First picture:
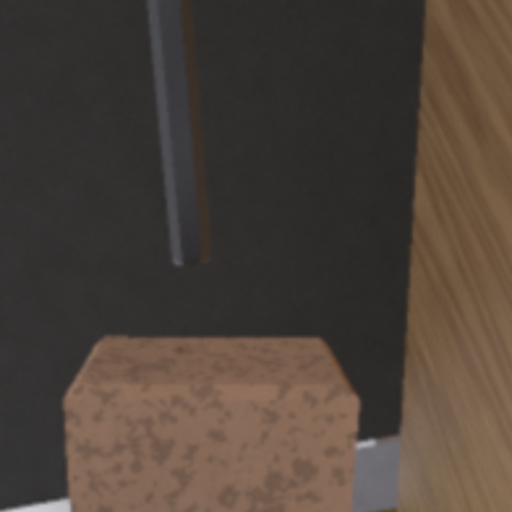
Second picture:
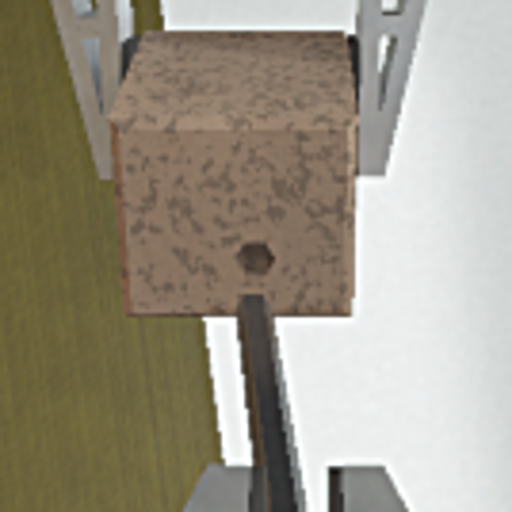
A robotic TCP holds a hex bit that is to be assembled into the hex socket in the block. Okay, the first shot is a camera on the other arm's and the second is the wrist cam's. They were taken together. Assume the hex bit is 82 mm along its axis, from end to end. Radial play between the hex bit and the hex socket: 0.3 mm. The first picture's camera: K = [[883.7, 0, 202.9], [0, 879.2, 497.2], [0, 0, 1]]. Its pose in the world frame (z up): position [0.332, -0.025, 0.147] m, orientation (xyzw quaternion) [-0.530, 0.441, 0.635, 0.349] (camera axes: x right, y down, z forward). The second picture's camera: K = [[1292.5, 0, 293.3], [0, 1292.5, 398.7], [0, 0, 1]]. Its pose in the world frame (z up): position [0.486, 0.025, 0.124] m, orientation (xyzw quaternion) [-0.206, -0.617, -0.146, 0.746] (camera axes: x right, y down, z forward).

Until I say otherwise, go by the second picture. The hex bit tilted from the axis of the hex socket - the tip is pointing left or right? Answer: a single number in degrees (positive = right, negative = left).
-5.3
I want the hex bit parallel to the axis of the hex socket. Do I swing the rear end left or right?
left
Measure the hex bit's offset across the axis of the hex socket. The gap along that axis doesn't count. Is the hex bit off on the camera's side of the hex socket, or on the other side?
the other side
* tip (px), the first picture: [192, 261]
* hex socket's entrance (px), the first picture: [192, 349]
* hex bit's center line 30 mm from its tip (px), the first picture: [171, 26]
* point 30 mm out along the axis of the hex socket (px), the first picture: [192, 125]
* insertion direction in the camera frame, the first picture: [0.00, 0.93, 0.37]
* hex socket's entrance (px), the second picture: [254, 259]
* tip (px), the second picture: [253, 308]
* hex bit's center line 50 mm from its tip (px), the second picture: [281, 504]
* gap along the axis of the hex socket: 12.1 mm
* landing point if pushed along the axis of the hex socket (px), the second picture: [255, 274]
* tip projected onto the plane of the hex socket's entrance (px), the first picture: [192, 346]
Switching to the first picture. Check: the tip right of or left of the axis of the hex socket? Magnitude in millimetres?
left, 0.1 mm
